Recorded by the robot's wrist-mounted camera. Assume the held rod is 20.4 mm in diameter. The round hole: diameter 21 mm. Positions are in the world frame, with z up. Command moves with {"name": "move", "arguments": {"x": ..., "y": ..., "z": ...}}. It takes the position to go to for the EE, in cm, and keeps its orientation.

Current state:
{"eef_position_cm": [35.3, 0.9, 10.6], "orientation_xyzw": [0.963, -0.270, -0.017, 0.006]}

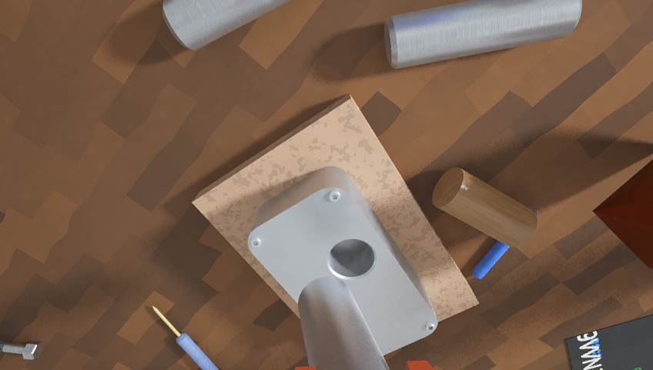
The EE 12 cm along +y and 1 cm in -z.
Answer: {"name": "move", "arguments": {"x": 35.3, "y": 12.9, "z": 9.6}}
